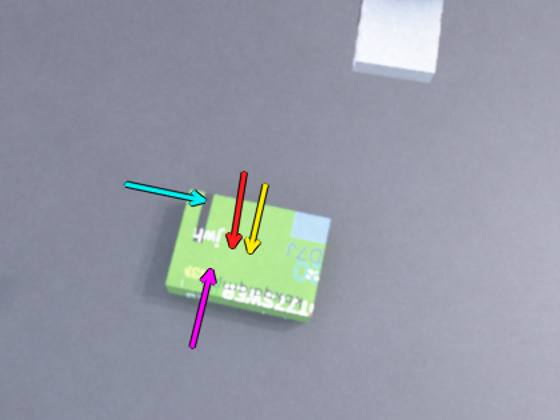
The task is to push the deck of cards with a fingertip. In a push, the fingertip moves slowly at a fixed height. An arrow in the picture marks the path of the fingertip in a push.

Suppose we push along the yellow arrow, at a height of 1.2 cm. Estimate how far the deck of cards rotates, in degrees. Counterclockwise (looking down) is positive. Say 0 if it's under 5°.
0
